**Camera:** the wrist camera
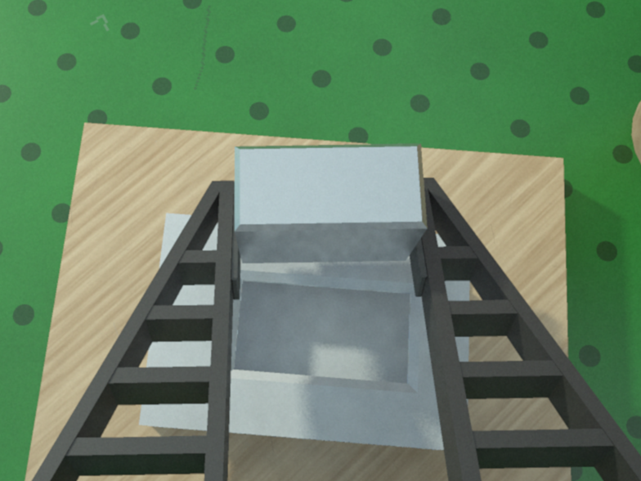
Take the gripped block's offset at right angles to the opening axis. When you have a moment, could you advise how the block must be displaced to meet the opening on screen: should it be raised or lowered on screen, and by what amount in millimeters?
Lowered, 16.7 mm
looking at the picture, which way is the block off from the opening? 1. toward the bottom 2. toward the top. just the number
2
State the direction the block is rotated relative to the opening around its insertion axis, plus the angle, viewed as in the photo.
counterclockwise, 6°
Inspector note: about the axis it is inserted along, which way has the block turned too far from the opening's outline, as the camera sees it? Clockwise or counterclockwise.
counterclockwise
